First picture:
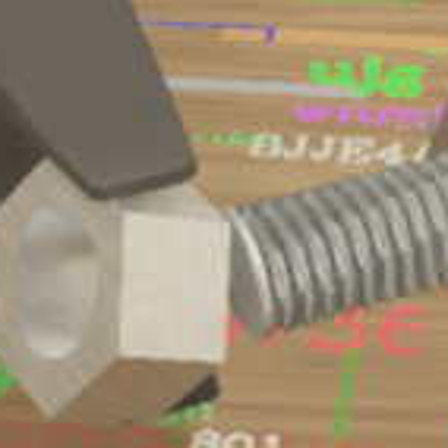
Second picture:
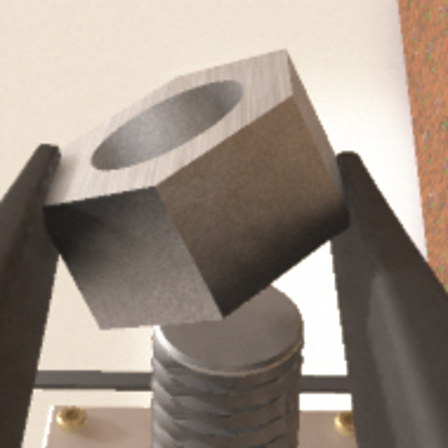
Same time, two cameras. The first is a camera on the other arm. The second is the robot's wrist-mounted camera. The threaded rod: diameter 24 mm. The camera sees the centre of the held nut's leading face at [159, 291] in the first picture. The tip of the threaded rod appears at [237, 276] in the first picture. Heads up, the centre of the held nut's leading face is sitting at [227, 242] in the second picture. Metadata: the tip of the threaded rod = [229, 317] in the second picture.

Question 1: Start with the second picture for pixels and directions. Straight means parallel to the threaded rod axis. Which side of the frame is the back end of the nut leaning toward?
Left
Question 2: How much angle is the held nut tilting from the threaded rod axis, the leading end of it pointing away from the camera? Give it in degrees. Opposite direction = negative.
-7.5
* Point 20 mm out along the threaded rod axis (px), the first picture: [126, 306]
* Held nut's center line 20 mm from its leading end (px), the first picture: [56, 282]
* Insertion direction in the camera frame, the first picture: [0.88, -0.32, 0.36]
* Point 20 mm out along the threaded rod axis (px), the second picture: [233, 203]
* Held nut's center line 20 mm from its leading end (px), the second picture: [168, 125]
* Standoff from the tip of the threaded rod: 14 mm
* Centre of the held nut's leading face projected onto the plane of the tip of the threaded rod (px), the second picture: [224, 319]
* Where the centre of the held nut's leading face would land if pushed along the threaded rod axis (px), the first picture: [235, 271]
